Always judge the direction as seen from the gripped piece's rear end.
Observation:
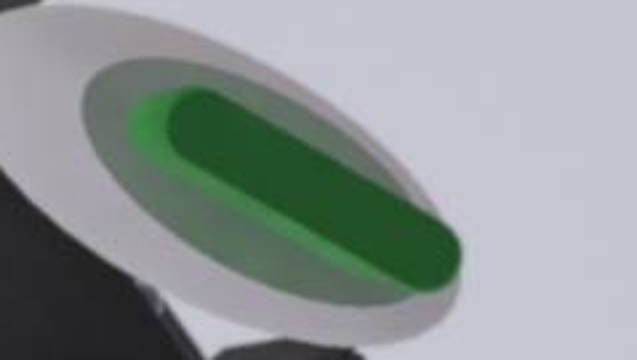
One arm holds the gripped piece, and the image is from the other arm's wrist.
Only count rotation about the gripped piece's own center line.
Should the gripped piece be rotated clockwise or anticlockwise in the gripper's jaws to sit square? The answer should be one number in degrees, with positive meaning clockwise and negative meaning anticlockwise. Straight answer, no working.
-25
